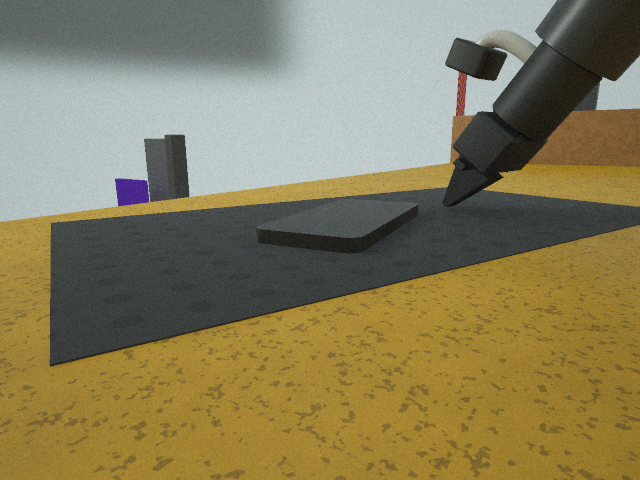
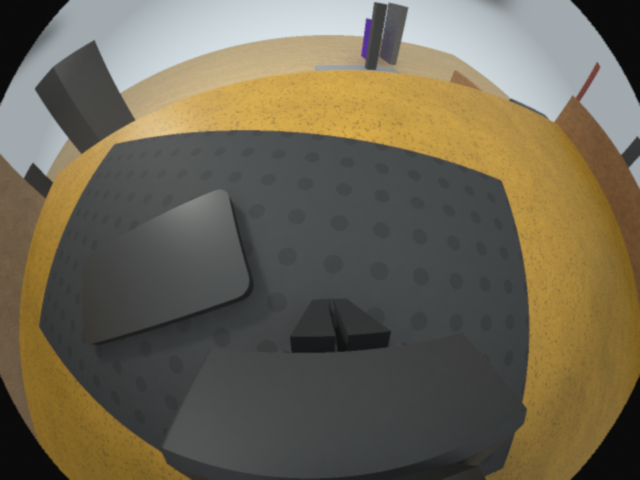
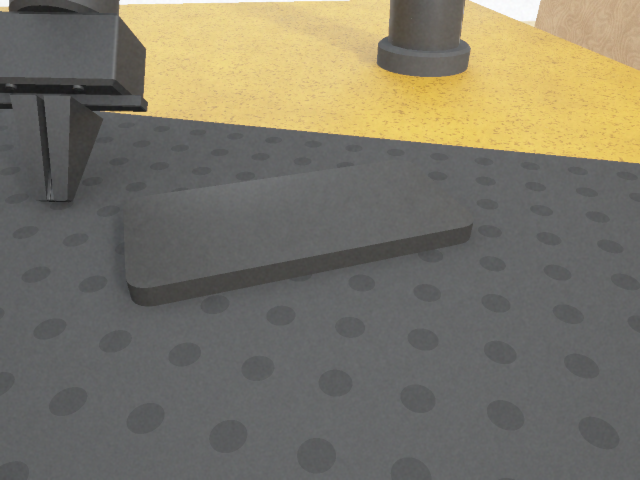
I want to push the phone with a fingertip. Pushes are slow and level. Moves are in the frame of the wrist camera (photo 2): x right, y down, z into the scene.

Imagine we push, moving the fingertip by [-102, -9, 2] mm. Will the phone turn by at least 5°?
No.

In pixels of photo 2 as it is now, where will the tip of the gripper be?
[168, 277]

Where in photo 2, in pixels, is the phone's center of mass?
[141, 275]

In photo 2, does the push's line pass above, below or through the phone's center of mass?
Through it

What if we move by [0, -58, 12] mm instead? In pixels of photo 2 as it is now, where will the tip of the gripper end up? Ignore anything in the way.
[328, 197]
